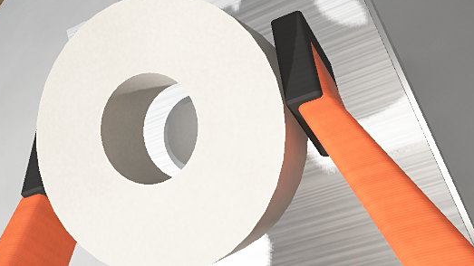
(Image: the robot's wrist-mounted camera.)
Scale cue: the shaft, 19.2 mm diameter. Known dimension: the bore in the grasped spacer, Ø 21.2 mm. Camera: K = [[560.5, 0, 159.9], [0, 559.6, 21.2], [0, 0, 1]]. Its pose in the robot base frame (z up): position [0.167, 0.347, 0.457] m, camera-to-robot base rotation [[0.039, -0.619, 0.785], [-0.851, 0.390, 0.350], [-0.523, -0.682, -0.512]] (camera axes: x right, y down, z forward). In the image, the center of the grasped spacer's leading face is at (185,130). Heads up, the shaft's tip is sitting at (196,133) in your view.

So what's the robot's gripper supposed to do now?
It's lined up and straight, so push it straight on.
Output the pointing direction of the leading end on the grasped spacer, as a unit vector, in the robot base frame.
[0.58, 0.00, -0.82]
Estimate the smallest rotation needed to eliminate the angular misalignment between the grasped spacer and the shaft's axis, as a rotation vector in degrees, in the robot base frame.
[0, 0, 0]
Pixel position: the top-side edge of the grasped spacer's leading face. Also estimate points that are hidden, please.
(193,11)
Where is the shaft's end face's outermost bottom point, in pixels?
(194,167)
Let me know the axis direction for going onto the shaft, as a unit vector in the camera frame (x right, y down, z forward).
[0.45, 0.20, 0.87]
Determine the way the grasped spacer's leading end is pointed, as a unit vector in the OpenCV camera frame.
[0.45, 0.20, 0.87]
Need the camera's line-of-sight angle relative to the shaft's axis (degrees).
23°
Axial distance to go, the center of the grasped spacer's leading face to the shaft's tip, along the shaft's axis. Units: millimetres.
7.3 mm
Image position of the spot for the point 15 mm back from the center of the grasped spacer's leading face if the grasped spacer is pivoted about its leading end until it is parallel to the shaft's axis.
(154,127)
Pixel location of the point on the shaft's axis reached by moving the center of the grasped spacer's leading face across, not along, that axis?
(183,133)
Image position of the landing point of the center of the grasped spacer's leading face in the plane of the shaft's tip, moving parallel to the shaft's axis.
(198,131)
